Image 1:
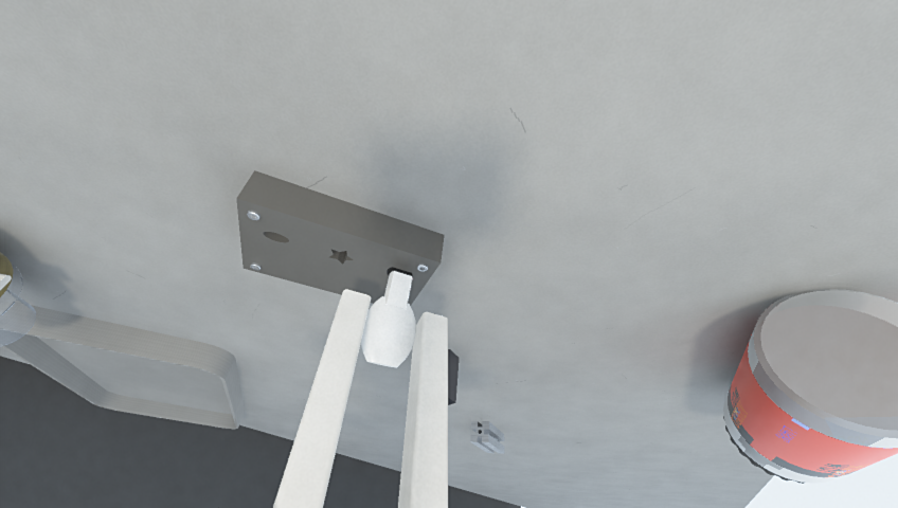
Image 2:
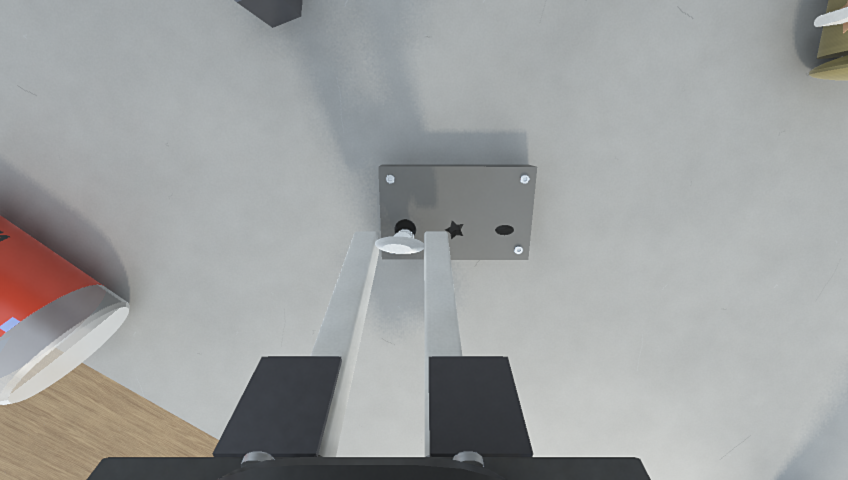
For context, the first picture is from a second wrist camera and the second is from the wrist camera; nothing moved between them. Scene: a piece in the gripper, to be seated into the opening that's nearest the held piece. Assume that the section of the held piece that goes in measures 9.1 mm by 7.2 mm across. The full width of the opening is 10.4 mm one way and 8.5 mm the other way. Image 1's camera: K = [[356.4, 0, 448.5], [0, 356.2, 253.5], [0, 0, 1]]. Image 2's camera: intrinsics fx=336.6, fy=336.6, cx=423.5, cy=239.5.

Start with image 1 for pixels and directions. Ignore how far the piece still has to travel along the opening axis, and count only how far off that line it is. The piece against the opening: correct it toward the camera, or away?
away

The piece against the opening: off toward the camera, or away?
toward the camera

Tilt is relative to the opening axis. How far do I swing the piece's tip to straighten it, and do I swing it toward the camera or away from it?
10.5°, away from the camera

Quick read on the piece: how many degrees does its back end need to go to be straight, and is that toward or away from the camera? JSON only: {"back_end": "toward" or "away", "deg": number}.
{"back_end": "toward", "deg": 10.5}

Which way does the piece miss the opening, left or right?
right
